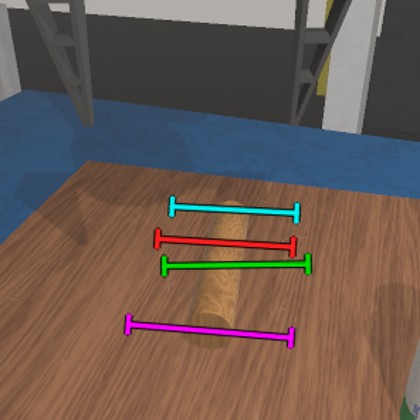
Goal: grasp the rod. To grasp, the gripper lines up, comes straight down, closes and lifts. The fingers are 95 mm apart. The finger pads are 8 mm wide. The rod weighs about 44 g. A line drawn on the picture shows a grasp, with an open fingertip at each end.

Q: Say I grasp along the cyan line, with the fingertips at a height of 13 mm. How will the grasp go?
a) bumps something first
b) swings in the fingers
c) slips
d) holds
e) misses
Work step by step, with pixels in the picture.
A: Open fingertips: (172, 206) and (296, 213)
Way in: clear.
Between the pads: nothing. They close 7 mm to the side of it.
Answer: e
